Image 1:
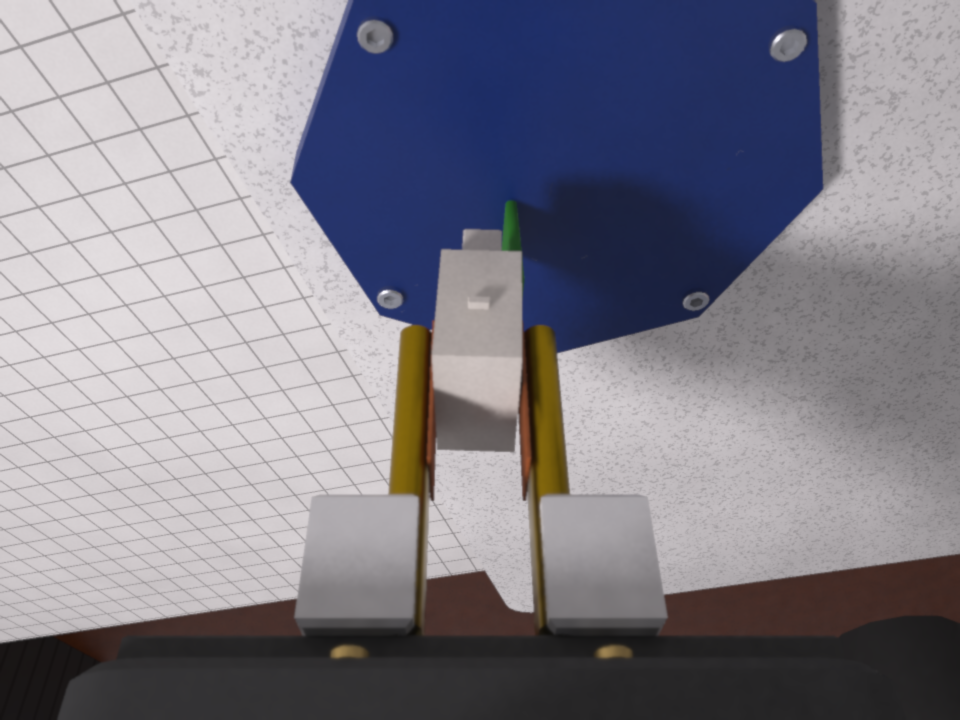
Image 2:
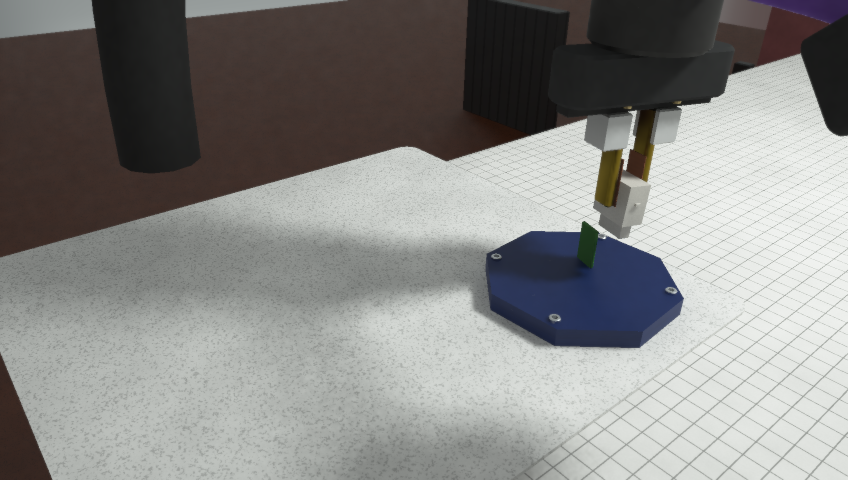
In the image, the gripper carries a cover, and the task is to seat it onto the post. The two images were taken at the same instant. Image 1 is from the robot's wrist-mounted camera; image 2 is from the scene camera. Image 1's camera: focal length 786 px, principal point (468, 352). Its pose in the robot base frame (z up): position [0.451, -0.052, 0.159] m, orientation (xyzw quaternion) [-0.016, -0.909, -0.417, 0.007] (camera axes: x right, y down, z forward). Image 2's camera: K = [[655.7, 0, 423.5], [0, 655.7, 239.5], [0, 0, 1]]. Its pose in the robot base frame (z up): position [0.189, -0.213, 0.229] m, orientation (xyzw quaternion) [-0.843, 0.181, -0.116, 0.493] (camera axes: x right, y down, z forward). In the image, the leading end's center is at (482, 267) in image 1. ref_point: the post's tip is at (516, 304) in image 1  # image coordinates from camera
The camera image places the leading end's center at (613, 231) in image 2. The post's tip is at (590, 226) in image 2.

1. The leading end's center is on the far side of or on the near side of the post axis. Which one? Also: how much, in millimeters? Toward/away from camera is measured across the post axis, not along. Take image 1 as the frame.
13.0 mm to the near side
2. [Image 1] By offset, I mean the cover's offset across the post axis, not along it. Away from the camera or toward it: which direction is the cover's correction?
Away from the camera.
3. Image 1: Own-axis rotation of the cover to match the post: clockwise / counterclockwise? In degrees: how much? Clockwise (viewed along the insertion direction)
2 deg clockwise
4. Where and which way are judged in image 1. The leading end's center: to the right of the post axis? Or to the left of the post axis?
left
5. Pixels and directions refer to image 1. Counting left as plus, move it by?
-6.6 mm
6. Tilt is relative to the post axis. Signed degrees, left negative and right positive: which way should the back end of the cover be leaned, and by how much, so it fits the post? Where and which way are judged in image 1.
+4°
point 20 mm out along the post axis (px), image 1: (522, 375)
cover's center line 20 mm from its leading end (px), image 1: (479, 340)
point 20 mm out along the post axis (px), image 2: (595, 197)
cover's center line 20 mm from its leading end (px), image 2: (619, 201)
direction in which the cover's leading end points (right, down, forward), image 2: [-0.07, 0.89, 0.46]
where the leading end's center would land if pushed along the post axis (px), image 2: (612, 232)
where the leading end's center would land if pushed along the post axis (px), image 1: (481, 263)
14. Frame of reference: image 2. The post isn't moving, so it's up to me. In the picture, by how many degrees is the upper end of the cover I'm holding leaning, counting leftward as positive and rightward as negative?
-3°
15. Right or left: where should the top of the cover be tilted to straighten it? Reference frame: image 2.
left
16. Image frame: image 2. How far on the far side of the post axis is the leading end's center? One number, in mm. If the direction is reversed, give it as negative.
-4.3
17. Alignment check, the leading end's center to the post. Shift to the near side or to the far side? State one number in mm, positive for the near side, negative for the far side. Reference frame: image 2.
-4.3
